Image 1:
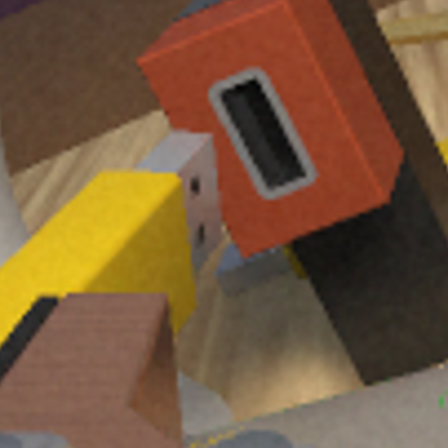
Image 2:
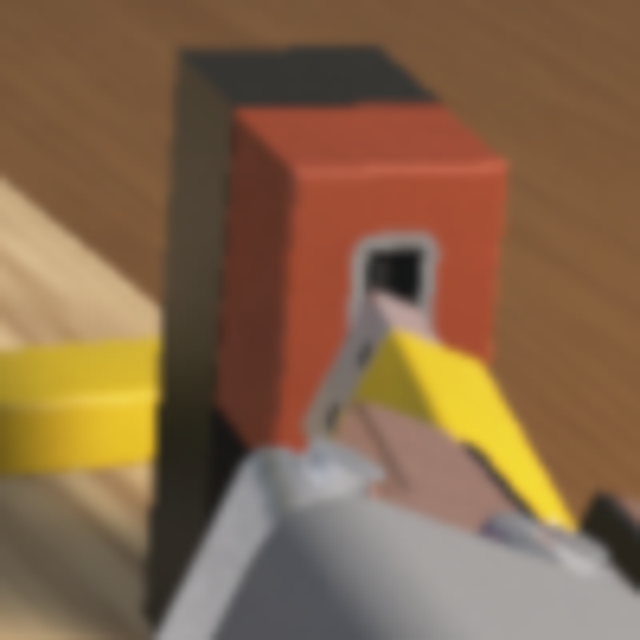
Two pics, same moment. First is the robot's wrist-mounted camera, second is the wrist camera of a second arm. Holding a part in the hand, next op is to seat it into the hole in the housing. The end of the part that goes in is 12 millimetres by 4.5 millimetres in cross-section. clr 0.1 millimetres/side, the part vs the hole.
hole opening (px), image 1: [262, 134]
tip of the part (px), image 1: [197, 185]
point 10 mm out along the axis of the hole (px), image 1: [241, 169]
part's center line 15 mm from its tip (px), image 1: [136, 255]
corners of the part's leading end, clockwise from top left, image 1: [170, 130], [213, 131], [224, 238], [182, 236]
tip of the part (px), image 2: [360, 368]
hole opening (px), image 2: [389, 321]
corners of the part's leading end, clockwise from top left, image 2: [370, 288], [422, 310], [351, 446], [299, 425]
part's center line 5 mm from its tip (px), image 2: [373, 393]
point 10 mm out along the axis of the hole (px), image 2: [432, 369]
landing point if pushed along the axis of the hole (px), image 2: [324, 325]
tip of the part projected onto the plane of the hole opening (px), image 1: [218, 153]
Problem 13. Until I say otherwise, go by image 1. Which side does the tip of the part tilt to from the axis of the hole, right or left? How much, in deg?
right, 7°
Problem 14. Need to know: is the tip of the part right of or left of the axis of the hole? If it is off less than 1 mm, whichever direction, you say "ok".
left
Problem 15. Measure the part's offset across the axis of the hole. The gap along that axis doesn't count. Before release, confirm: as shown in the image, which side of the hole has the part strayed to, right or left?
Left
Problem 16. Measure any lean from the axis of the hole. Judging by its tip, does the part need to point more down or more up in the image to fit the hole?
down
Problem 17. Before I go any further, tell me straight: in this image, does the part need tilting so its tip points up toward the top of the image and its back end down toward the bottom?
No
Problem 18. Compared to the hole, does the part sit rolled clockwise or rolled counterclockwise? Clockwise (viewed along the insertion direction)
clockwise
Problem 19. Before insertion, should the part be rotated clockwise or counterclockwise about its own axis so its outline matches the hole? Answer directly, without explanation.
counterclockwise
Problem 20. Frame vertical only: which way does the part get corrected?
Toward the top
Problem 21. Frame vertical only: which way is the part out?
Toward the bottom
